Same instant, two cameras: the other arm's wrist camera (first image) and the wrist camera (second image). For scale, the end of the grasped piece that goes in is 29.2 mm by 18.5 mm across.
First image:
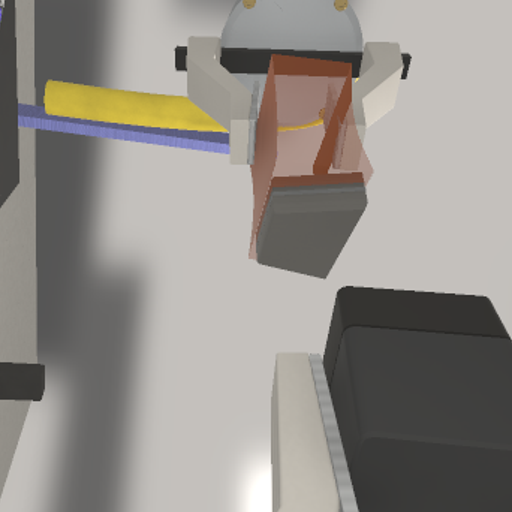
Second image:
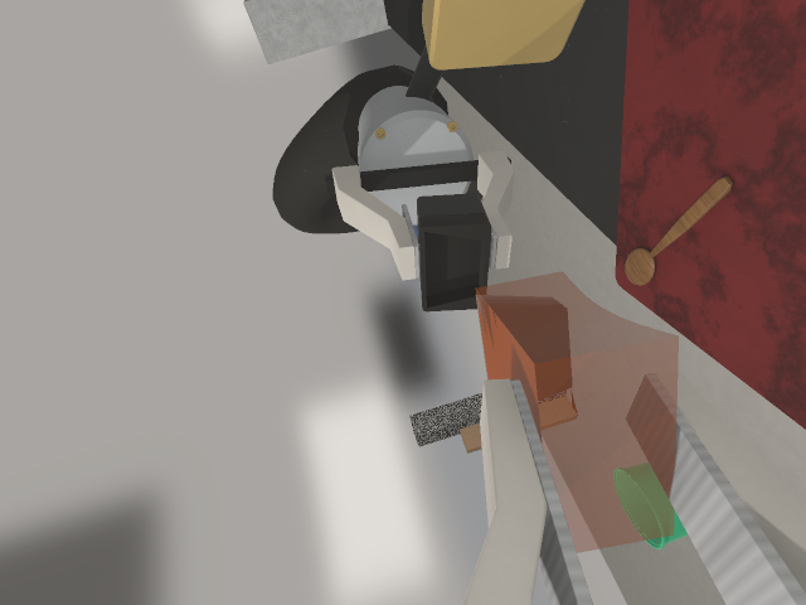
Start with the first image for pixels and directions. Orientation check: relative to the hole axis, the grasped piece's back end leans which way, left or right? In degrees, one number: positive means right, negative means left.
2

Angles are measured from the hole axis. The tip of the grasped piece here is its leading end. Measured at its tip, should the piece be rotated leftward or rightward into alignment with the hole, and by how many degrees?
Rightward, 2°

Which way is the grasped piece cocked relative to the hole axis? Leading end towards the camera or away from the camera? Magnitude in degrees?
19° away

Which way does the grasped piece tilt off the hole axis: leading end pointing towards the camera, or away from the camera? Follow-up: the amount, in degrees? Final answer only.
19° away

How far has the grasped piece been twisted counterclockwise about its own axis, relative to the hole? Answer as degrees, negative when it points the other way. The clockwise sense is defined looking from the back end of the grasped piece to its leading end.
7
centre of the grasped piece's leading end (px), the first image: (304, 244)
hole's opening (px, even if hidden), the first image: (390, 365)
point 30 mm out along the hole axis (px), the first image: (363, 255)
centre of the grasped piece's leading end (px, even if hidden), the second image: (517, 339)
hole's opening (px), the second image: (454, 271)
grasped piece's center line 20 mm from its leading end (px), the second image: (548, 378)
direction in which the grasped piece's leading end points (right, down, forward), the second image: [-0.05, -0.30, 0.95]
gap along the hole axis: 33.2 mm
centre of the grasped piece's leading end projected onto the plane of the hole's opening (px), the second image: (492, 269)
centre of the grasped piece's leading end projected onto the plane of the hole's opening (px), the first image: (313, 359)
